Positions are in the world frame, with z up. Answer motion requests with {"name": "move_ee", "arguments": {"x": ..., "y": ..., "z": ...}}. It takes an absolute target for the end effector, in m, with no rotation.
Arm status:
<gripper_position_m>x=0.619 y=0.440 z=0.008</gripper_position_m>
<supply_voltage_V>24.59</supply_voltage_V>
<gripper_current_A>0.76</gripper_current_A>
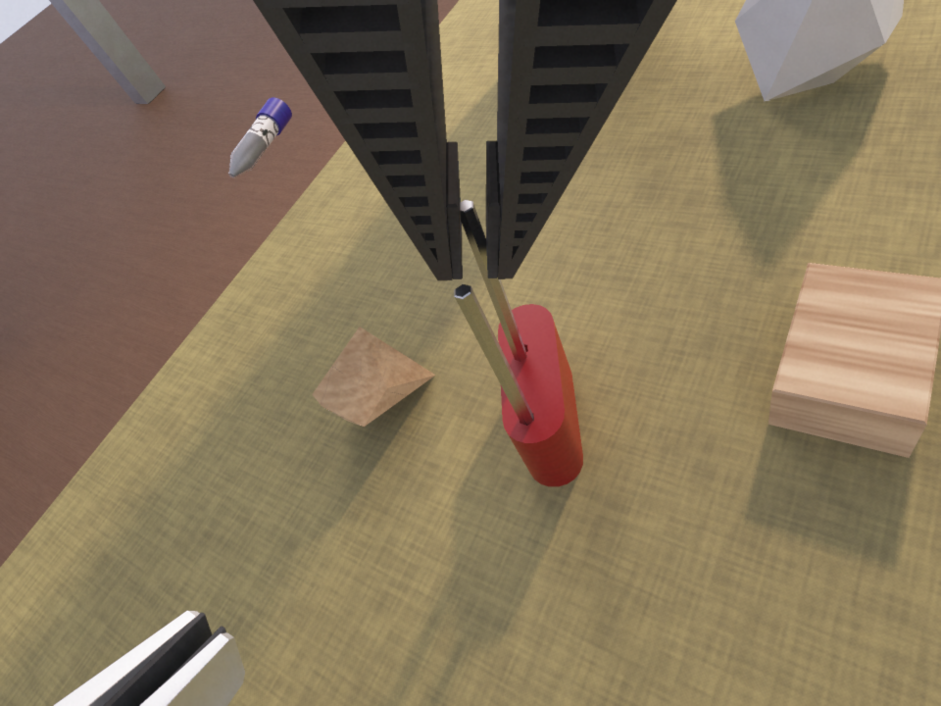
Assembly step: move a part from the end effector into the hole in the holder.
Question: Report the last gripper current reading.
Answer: 0.76 A
